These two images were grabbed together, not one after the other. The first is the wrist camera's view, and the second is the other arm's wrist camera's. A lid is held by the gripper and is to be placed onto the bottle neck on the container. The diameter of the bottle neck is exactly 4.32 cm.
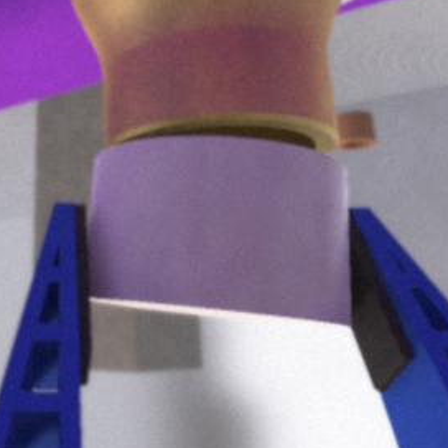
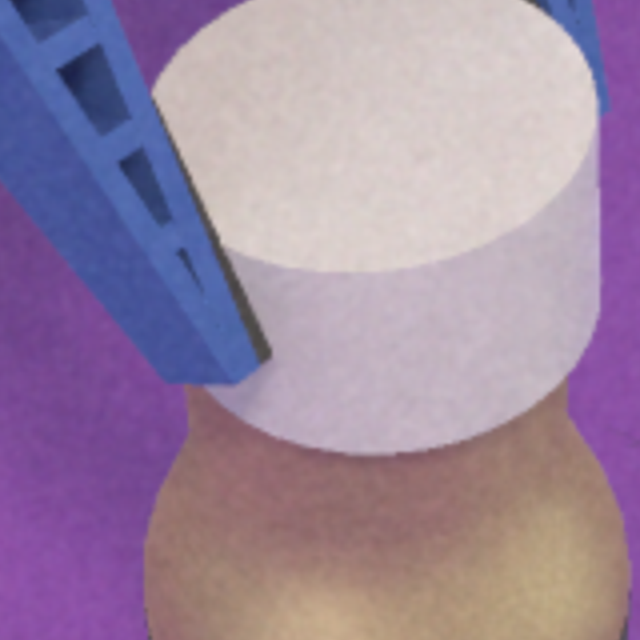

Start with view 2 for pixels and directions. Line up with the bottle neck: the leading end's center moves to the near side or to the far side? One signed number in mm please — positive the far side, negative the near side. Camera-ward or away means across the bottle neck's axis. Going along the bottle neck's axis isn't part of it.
2

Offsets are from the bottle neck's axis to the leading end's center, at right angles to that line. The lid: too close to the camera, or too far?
Too close

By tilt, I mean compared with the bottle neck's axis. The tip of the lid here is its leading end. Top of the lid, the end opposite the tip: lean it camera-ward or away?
Away

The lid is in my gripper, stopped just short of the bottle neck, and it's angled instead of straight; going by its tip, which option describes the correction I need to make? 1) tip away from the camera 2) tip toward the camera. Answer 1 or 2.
2
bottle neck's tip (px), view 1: [216, 154]
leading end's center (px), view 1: [214, 169]
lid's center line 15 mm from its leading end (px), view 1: [211, 247]
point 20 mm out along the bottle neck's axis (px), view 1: [224, 260]
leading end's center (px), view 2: [386, 295]
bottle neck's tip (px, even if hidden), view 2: [371, 303]
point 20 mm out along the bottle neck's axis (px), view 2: [364, 159]
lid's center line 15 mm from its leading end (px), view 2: [376, 196]
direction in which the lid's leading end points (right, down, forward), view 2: [0.11, 0.69, 0.72]
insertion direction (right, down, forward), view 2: [0.07, 0.75, 0.66]
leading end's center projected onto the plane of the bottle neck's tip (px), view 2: [387, 312]
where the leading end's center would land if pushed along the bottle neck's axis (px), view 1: [213, 158]
